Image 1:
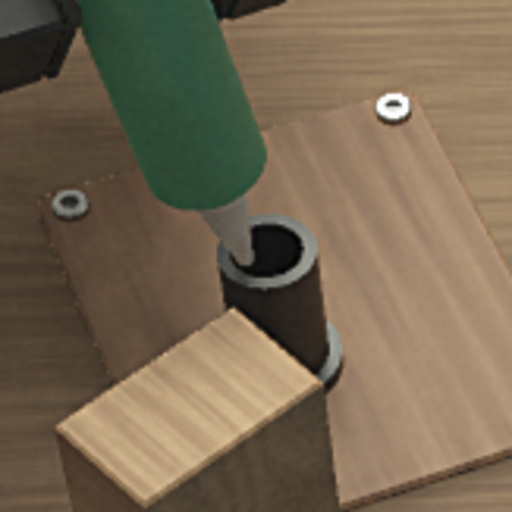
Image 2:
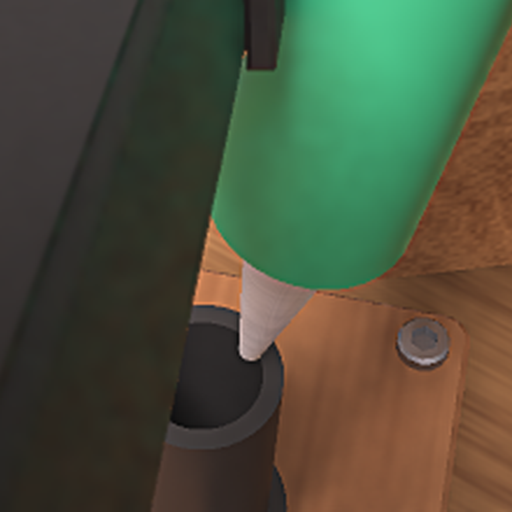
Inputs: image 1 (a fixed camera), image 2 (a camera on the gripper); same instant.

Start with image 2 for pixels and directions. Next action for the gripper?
Swing the held dropper's upper end 9 degrees left, pivoting on its tip. Shift the held dropper 4.4 mm left and 1.8 mm closer to the camera. Then slide it straight in.
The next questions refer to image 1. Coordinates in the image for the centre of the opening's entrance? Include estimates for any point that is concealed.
(266, 250)
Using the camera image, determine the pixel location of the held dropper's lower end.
(245, 260)
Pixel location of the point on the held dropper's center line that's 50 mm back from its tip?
(163, 59)
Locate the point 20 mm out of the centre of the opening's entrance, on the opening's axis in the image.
(254, 166)
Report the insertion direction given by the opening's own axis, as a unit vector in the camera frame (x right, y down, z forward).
[-0.06, 0.61, 0.79]
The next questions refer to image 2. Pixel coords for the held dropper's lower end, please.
(250, 350)
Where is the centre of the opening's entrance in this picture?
(202, 374)
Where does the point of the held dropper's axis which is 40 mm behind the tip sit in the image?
(352, 93)
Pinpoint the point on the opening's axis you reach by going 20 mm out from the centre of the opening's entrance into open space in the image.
(211, 252)
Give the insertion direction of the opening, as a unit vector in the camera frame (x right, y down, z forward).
[-0.11, 0.74, 0.67]
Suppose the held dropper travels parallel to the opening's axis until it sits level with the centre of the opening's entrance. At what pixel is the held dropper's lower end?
(249, 361)
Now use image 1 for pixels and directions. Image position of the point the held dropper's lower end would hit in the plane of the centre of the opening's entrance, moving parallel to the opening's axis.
(247, 268)
